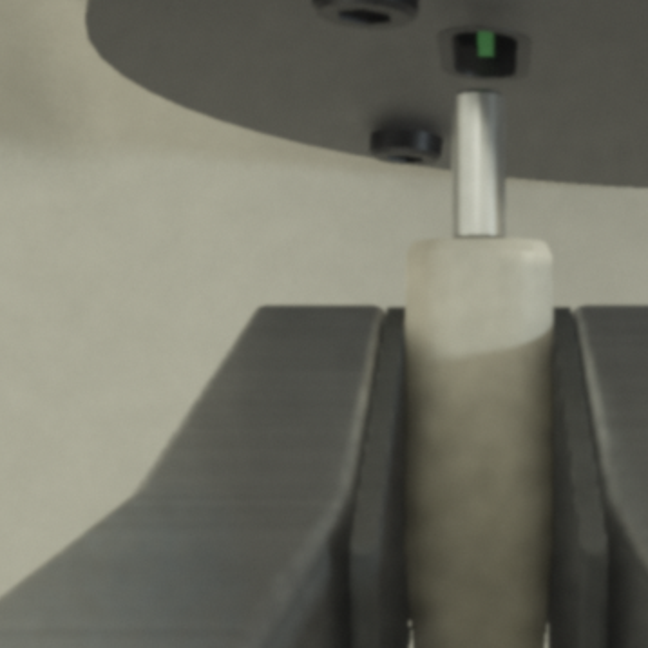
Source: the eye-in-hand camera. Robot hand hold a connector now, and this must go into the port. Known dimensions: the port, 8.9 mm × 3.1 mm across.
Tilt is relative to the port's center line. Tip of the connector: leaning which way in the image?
Left
